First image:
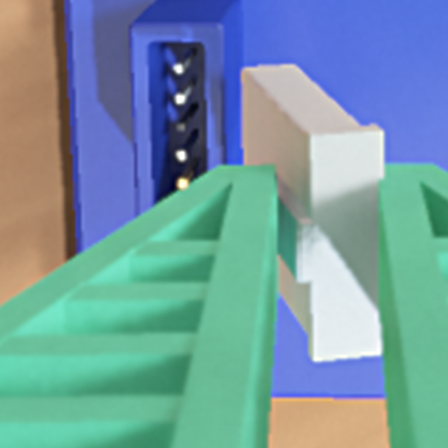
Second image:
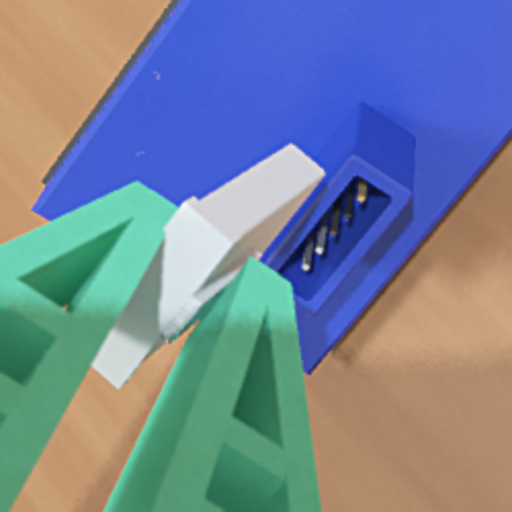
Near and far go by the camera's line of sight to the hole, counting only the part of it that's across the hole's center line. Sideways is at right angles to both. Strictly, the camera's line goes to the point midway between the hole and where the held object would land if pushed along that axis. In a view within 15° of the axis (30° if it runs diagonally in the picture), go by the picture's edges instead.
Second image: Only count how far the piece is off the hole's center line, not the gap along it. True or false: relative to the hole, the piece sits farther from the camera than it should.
False
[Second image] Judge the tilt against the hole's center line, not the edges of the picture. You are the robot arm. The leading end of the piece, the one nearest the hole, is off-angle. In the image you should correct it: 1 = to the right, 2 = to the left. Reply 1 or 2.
2
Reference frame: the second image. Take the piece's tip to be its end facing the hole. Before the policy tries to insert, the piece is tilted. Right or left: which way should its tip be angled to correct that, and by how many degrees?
Left, 16 degrees
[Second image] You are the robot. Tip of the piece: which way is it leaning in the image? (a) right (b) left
a
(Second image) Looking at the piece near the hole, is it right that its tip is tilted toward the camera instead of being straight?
No
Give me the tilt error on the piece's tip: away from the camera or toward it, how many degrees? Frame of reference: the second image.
Away from the camera, 9°
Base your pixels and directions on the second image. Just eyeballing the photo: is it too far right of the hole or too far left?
It's too far left.
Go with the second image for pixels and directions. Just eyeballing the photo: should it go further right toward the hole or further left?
It should go further right.
